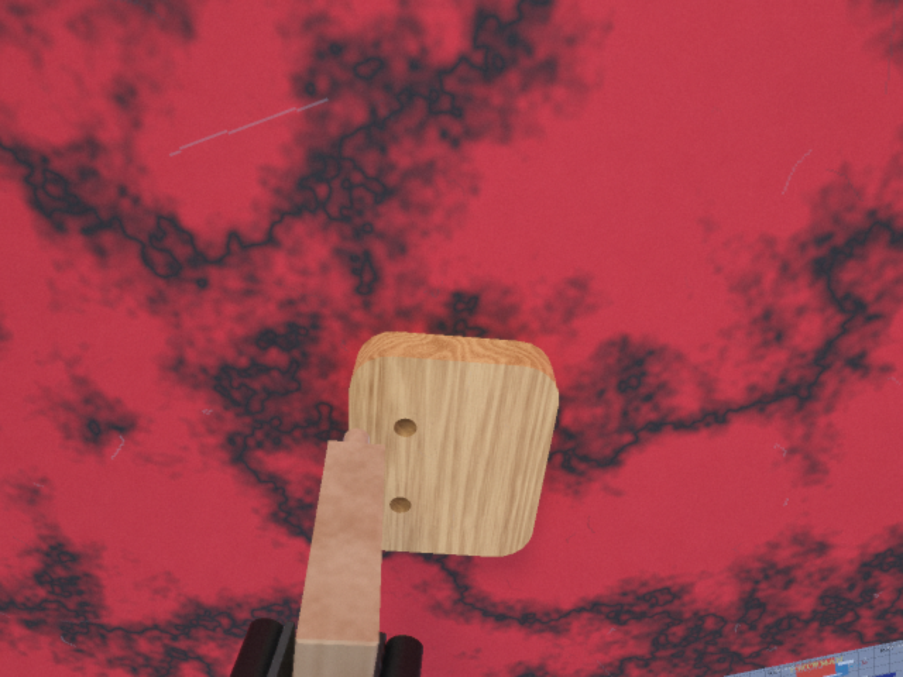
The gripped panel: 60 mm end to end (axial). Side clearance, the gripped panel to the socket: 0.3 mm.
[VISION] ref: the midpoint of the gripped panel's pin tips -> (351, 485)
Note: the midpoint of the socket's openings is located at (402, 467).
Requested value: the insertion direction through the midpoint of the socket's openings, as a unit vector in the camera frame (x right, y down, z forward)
[-0.01, -0.48, 0.88]
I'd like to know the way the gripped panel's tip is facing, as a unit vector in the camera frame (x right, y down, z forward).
[-0.09, -0.44, 0.89]
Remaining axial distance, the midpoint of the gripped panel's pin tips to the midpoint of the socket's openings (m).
0.025 m
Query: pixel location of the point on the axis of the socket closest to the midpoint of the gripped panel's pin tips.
(395, 532)
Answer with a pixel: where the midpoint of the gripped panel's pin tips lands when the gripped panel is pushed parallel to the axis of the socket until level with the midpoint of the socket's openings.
(363, 424)
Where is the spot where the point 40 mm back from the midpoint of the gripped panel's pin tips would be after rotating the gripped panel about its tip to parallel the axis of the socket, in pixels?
(320, 632)
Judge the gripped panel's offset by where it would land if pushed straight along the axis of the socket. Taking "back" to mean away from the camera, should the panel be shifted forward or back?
back
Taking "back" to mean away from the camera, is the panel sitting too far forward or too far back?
too far forward
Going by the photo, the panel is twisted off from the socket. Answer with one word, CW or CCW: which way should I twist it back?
CCW
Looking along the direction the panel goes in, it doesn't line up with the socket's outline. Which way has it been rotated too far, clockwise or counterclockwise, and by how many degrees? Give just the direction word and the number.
clockwise 4
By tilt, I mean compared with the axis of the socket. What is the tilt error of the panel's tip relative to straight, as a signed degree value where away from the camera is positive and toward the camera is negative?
+3°
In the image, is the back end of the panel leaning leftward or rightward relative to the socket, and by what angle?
Rightward, 4°
